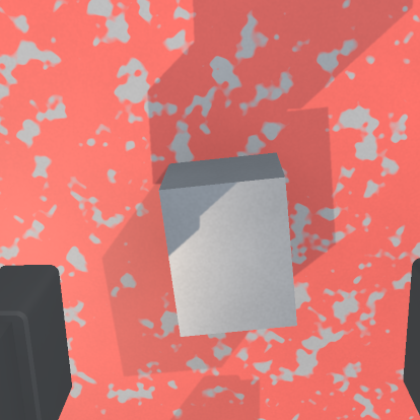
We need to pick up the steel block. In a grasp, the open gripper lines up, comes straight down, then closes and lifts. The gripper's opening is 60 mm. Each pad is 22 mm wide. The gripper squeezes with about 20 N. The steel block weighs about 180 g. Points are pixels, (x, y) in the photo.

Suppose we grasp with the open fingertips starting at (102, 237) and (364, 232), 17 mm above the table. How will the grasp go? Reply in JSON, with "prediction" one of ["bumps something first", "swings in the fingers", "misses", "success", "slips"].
{"prediction": "success"}
